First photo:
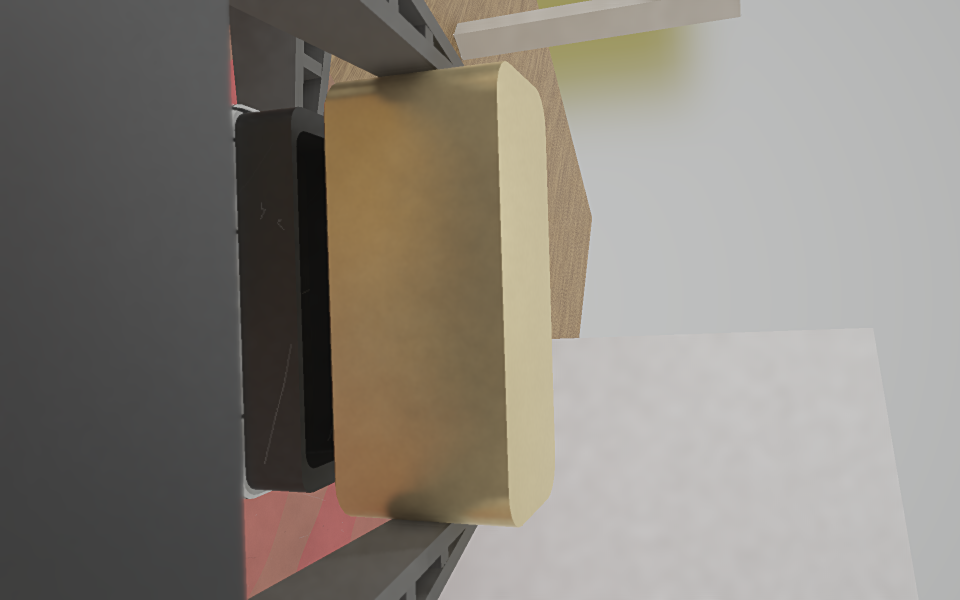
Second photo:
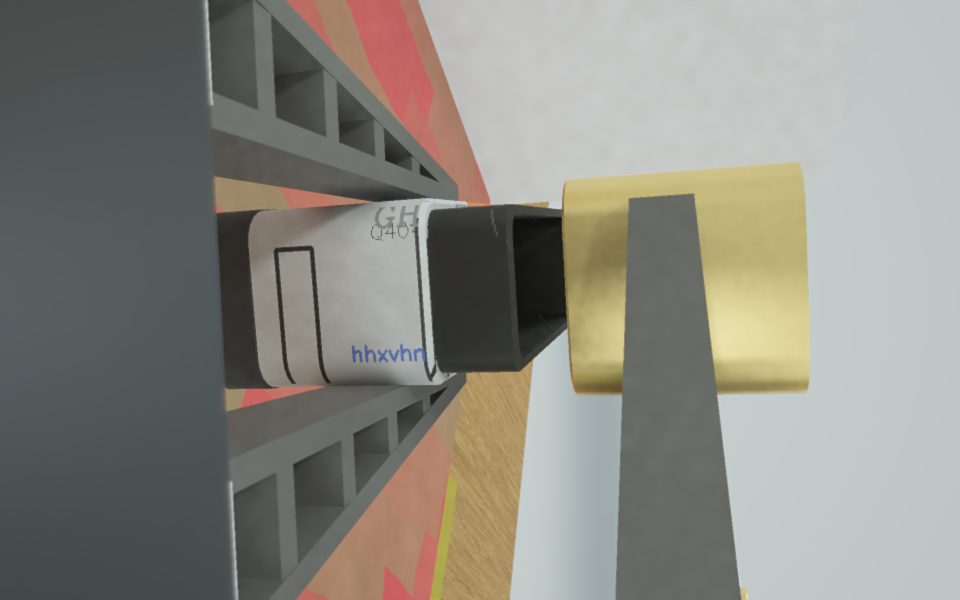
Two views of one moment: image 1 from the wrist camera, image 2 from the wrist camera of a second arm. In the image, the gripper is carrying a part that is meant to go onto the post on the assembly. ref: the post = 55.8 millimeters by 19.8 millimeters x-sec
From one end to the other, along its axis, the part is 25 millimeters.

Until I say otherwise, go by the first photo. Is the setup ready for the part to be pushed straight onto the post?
Yes. It's lined up and straight, so push it straight on.

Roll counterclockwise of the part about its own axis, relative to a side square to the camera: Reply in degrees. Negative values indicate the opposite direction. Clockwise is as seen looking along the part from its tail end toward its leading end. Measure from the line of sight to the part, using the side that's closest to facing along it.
0
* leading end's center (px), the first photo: (370, 298)
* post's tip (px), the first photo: (331, 299)
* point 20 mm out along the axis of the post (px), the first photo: (453, 295)
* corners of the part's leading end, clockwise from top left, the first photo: (321, 73), (398, 112), (410, 482), (335, 525)
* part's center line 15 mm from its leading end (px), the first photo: (464, 296)
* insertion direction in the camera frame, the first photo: [-0.95, 0.03, 0.32]
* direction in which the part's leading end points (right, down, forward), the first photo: [-0.95, 0.03, 0.32]
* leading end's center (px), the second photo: (595, 274)
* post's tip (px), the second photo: (549, 274)
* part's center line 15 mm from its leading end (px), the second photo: (702, 269)
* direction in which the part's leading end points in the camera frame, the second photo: [-0.97, 0.04, 0.25]
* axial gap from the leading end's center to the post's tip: 6.7 mm
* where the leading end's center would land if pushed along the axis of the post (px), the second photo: (549, 276)
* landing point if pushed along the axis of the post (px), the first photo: (330, 300)
